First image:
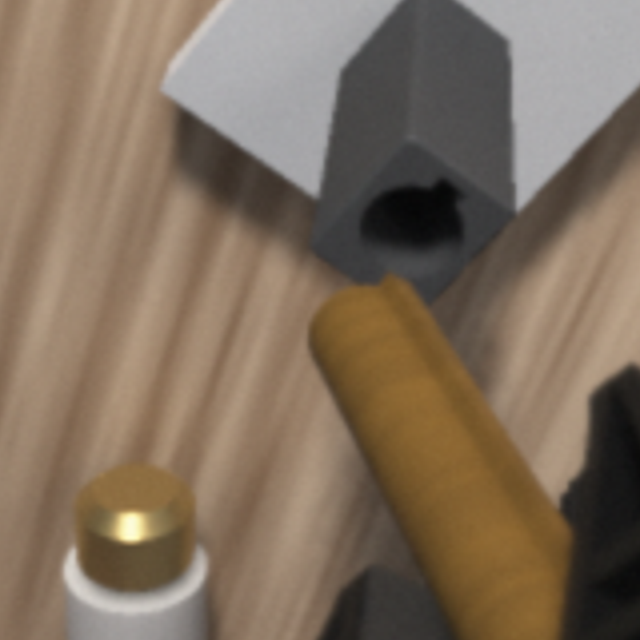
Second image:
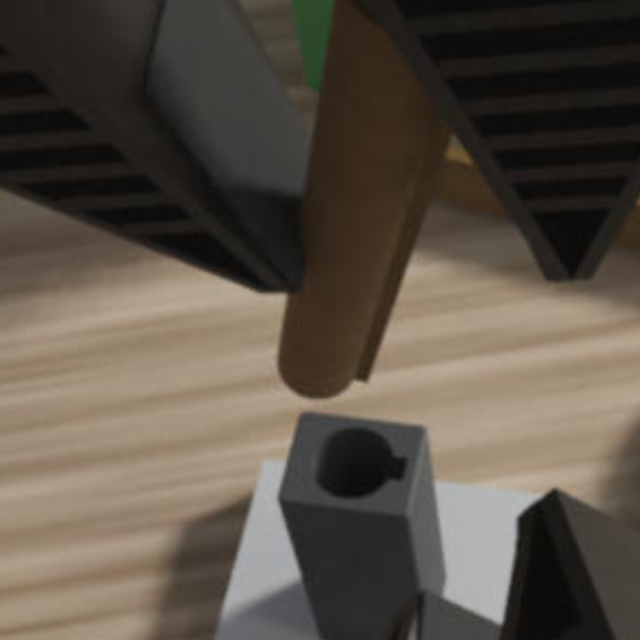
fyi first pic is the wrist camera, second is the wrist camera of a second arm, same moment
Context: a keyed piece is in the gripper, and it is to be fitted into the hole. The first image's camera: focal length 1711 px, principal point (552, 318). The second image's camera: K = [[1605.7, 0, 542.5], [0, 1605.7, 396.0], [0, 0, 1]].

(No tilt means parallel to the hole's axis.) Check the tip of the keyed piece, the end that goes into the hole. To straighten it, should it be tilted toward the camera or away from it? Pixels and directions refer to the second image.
Toward the camera

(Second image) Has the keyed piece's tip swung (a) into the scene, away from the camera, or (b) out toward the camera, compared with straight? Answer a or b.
a

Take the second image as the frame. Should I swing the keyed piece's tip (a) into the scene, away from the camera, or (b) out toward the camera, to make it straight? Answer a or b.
b

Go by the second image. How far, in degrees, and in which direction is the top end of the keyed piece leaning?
8° to the right

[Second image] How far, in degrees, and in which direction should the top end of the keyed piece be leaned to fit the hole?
8° to the left

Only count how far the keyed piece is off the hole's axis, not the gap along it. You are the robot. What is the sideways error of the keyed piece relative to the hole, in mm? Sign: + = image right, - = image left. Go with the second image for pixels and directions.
-2 mm

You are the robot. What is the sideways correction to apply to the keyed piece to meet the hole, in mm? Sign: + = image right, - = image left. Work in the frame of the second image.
+2 mm

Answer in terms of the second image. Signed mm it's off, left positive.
2 mm

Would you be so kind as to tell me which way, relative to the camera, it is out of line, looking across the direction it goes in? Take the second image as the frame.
Away from the camera

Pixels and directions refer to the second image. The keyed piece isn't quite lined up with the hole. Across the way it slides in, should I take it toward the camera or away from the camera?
toward

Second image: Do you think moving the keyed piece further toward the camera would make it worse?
No
